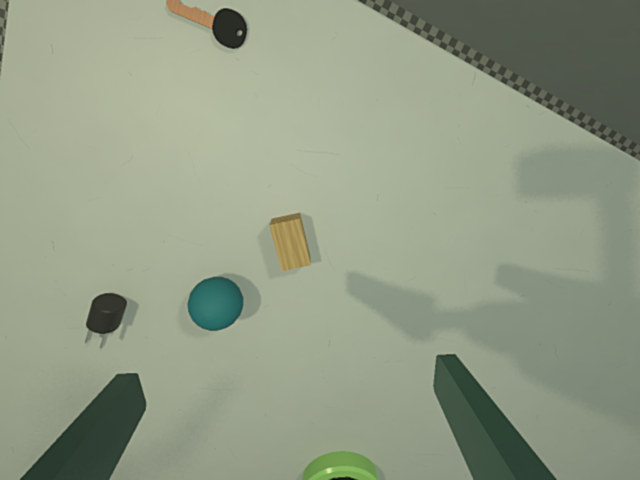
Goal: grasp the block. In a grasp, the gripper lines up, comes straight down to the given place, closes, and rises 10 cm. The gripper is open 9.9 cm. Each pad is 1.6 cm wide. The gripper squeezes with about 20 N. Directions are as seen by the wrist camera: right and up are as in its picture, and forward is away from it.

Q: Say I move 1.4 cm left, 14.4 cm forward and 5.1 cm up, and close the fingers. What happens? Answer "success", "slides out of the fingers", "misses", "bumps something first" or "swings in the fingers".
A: misses

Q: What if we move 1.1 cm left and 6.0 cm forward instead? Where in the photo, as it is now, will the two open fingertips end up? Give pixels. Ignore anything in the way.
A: (184, 335) and (372, 324)

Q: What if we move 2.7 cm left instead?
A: (63, 388) and (356, 370)

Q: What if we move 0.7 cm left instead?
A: (122, 388) and (415, 370)

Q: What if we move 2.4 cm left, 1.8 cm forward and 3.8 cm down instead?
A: (107, 465) and (359, 449)
